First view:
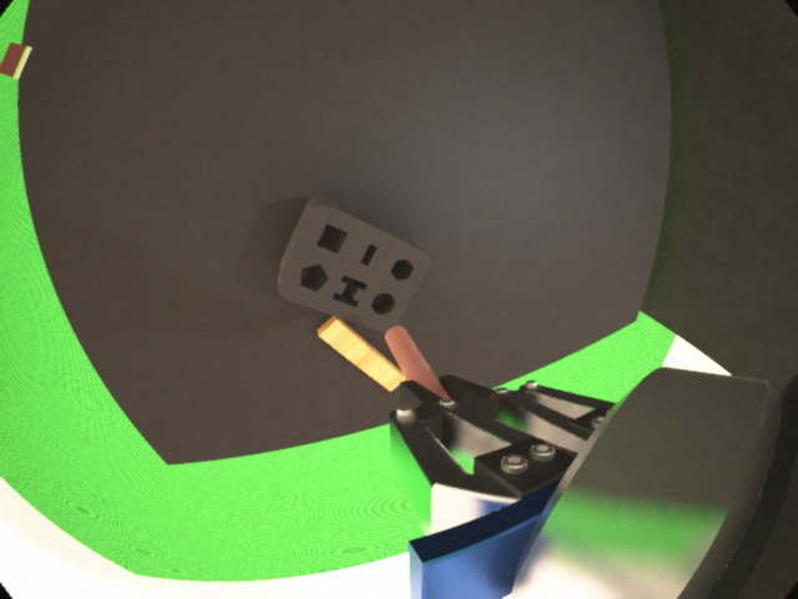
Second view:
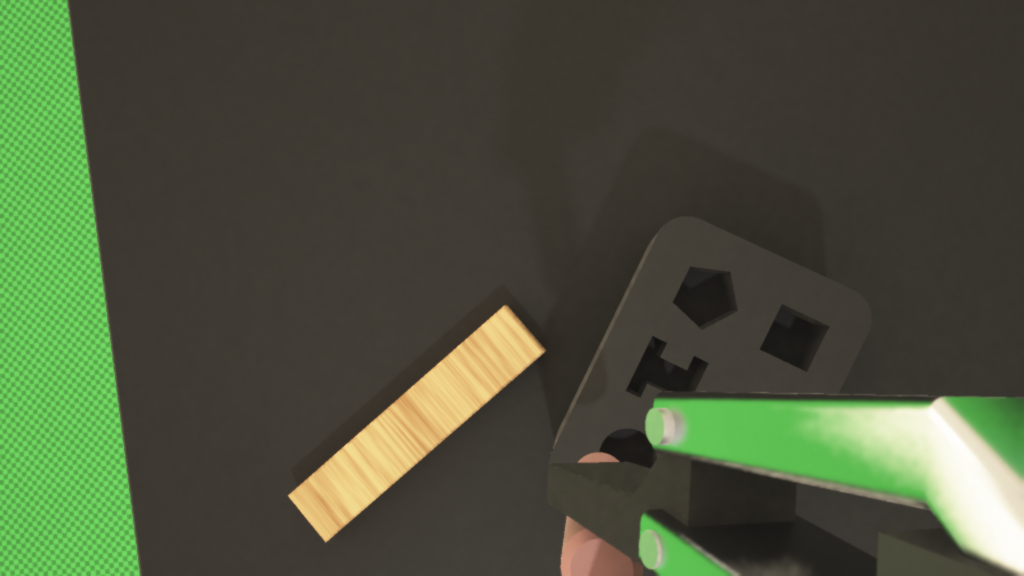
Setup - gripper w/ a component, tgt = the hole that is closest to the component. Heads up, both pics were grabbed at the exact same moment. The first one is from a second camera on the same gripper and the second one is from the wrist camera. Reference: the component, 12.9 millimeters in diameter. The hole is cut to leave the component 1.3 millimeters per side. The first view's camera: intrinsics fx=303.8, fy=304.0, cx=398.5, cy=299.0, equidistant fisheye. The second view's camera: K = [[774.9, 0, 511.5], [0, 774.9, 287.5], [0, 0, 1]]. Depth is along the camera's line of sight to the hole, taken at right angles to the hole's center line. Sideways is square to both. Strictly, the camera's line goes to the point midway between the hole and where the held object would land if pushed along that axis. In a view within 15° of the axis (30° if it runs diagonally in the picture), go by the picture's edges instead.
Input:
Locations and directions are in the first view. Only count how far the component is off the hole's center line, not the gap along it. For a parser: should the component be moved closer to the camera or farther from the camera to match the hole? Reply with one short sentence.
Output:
It should be moved closer to the camera.

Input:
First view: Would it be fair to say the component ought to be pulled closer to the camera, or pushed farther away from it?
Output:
pulled
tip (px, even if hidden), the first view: (395, 334)
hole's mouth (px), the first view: (383, 304)
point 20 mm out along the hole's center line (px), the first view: (392, 319)
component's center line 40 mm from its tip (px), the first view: (420, 377)
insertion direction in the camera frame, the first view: [-0.32, -0.44, 0.84]
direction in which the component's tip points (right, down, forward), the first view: [-0.32, -0.44, 0.84]
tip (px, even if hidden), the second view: (599, 478)
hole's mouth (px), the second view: (627, 457)
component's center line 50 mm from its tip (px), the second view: (600, 540)
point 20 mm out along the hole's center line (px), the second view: (631, 473)
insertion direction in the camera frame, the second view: [0.11, 0.03, 0.99]
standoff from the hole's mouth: 24 mm
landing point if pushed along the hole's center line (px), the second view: (598, 459)
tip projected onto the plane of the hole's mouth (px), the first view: (383, 314)
